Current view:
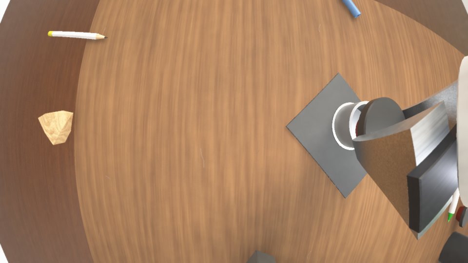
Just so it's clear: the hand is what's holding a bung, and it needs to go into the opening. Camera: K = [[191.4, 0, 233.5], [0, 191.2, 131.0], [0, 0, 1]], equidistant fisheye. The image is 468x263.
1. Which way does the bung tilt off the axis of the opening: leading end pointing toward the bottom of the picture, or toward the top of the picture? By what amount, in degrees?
0 deg
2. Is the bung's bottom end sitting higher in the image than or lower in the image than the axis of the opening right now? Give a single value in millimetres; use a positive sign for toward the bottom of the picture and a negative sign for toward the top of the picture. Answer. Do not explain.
4.6
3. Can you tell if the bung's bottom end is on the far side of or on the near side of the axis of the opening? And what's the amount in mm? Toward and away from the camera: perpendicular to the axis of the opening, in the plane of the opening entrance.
Near side, 1.6 mm
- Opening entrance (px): (367, 125)
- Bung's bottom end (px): (368, 131)
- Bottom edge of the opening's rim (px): (368, 146)
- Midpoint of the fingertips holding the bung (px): (382, 131)
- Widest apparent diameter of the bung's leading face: 34 px
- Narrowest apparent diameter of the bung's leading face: 24 px
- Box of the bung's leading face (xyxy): [355, 114, 379, 147]
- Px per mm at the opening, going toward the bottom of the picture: 1.2
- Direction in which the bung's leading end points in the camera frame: [0.00, 0.00, 1.00]
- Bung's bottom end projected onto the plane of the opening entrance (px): (366, 131)
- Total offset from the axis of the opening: 4.9 mm
